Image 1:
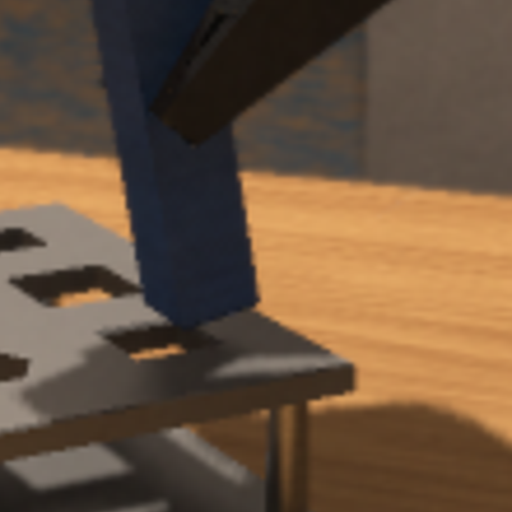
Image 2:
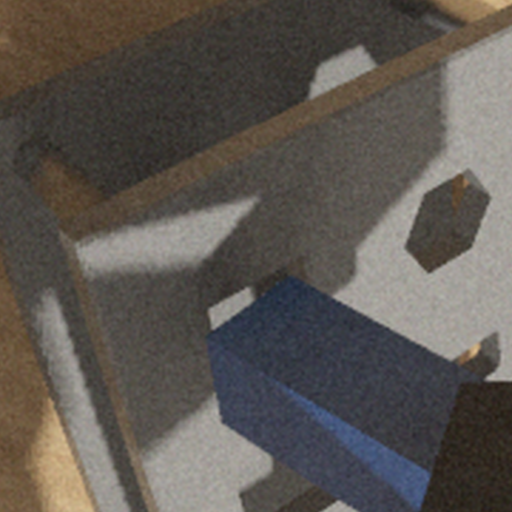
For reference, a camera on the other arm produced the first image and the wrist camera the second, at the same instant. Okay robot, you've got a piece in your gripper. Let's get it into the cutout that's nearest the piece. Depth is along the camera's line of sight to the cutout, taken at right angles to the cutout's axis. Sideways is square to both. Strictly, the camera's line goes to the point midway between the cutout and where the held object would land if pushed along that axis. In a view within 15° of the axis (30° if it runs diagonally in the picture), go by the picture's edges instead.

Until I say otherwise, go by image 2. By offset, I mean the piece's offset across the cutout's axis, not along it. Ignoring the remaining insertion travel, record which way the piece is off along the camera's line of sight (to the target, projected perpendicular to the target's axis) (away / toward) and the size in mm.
Toward, 4.6 mm
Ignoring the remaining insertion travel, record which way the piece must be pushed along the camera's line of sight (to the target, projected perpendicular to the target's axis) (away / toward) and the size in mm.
Away, 4.6 mm
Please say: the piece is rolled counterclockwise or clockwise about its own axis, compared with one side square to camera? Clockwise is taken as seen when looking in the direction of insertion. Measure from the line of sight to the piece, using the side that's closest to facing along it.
clockwise
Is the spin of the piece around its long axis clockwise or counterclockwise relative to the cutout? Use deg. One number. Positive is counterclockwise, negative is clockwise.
-3
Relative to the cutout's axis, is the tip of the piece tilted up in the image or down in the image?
down
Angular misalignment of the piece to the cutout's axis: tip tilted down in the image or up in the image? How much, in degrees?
down, 9 degrees
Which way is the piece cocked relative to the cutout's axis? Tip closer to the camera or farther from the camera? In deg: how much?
closer, 5 degrees
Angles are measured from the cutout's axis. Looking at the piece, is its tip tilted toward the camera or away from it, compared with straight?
toward
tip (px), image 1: (202, 307)
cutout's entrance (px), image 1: (158, 337)
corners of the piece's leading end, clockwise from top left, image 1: (151, 308), (219, 285), (254, 306), (185, 330)
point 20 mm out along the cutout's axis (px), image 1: (158, 172)
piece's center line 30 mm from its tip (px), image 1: (160, 62)
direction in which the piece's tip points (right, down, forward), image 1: [0.17, 0.94, 0.28]
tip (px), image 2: (251, 346)
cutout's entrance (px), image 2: (267, 328)
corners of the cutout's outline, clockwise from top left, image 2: (211, 312), (306, 258), (318, 341), (230, 395)
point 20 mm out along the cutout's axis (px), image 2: (409, 448)
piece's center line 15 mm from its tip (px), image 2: (382, 425)
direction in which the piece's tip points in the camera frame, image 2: [-0.80, -0.36, 0.49]
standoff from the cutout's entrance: 4.0 mm
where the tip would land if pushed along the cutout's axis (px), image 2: (226, 324)
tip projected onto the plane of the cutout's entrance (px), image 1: (202, 339)
